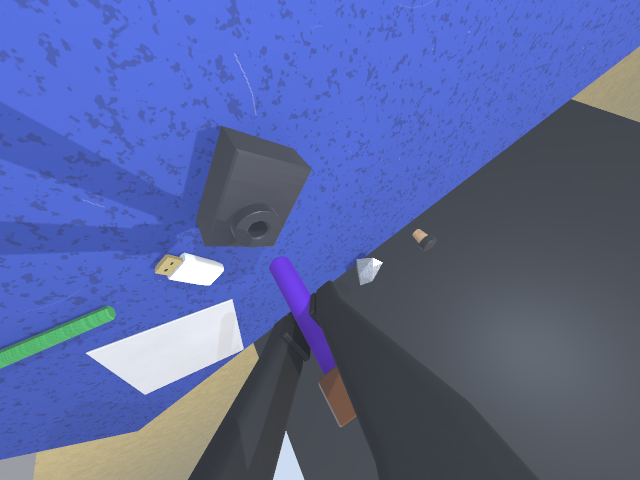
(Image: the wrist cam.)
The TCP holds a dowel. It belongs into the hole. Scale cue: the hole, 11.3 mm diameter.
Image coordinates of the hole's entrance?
(258, 230)
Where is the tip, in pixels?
(278, 262)
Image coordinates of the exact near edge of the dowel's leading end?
(276, 258)
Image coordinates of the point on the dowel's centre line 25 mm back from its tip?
(301, 303)
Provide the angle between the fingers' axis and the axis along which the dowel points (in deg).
50 degrees
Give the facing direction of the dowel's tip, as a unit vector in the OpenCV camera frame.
[-0.50, -0.68, 0.54]
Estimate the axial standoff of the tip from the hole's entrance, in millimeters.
21.9 mm
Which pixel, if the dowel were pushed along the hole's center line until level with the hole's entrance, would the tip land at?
(262, 232)
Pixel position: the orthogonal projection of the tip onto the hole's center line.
(274, 260)
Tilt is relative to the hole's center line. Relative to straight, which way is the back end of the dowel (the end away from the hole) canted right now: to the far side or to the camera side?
Far side
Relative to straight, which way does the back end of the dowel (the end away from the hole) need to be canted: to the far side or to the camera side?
Camera side
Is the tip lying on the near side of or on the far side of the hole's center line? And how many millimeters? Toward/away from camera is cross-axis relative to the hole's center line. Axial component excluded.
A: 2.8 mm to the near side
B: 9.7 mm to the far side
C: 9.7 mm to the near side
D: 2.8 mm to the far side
D
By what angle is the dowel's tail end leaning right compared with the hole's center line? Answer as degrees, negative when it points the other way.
1
